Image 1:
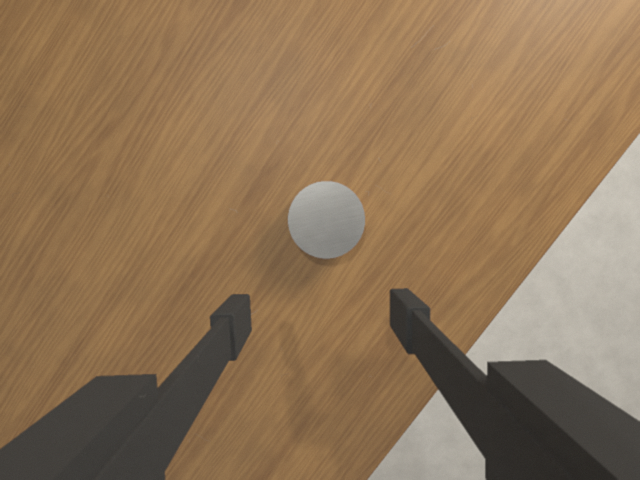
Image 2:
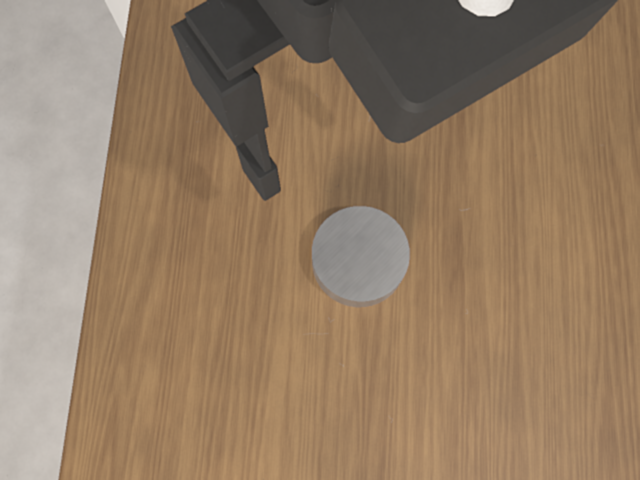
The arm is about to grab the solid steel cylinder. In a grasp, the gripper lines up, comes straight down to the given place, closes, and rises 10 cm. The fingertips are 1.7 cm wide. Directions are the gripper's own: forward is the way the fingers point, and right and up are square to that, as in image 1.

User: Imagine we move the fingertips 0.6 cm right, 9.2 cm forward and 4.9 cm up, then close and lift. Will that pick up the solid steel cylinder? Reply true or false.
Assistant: true
